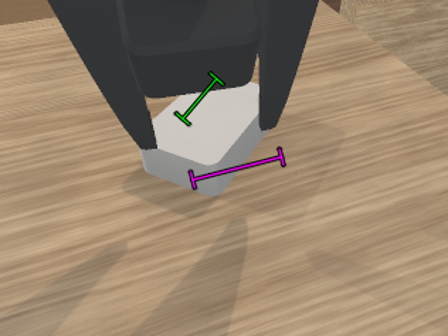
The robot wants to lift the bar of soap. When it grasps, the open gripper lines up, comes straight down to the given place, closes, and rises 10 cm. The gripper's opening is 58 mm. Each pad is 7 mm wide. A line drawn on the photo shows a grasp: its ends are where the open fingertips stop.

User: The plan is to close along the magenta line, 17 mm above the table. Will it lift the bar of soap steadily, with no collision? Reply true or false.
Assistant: false
